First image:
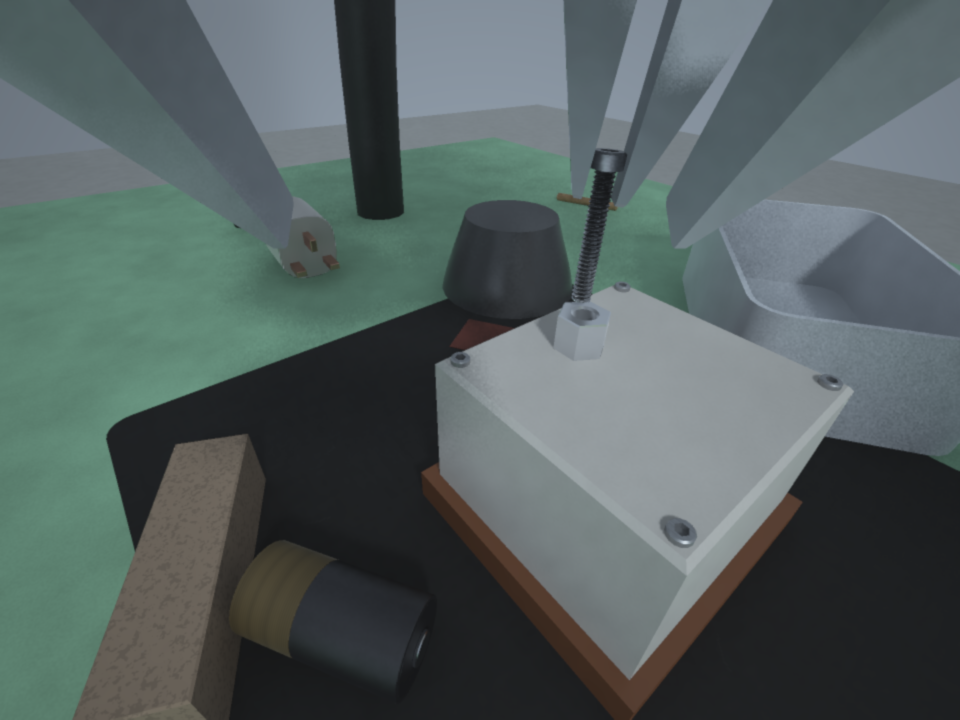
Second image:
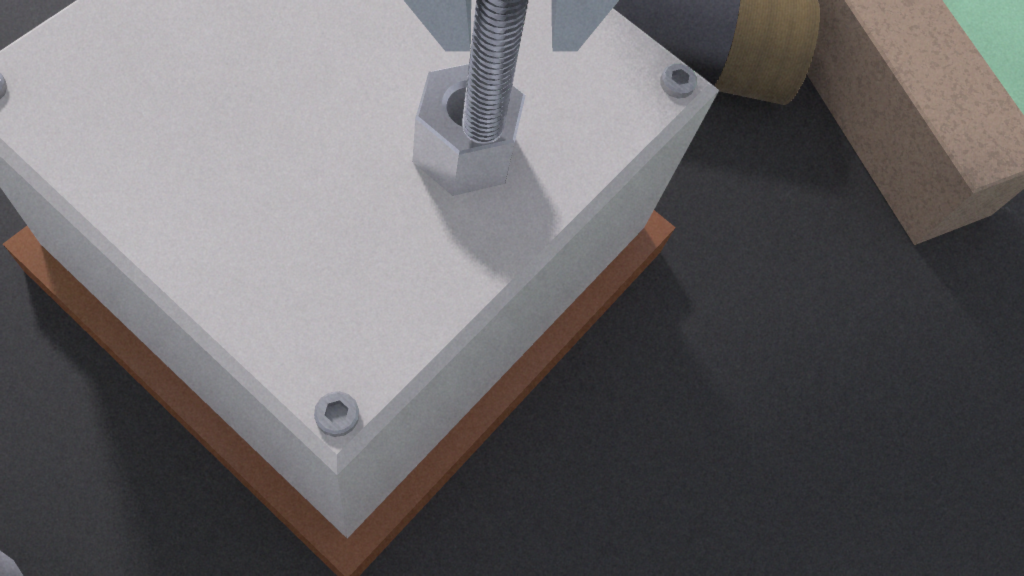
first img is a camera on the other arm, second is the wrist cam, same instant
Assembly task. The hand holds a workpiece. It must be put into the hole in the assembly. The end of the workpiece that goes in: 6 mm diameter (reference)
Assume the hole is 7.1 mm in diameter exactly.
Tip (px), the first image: (580, 299)
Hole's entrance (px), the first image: (585, 313)
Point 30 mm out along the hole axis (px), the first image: (603, 214)
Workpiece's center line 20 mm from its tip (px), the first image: (593, 235)
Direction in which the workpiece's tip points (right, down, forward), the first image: [-0.06, 0.85, 0.53]
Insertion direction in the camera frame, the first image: [-0.02, 0.80, 0.59]
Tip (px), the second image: (483, 126)
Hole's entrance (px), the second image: (471, 105)
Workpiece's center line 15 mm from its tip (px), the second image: (491, 70)
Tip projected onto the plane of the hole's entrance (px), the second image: (481, 133)
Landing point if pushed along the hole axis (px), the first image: (579, 304)
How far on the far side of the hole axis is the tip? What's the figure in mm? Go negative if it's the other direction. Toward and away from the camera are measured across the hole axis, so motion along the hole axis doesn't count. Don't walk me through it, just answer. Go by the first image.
4.6
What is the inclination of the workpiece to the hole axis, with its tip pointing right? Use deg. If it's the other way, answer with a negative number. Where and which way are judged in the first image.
-1
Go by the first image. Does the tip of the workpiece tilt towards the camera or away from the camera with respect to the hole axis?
Towards
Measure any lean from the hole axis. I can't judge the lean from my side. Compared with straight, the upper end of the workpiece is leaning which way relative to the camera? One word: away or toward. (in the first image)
away
